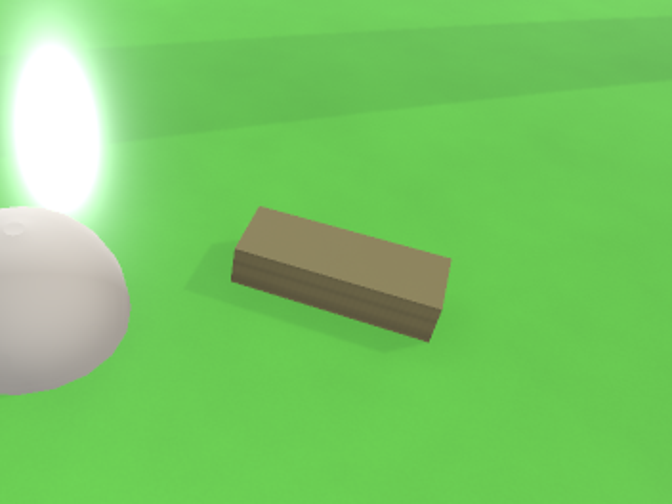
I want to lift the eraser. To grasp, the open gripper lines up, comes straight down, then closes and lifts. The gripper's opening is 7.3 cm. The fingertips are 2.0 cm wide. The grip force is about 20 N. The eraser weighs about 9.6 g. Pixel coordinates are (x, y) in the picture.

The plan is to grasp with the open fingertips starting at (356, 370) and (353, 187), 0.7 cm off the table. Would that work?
Yes
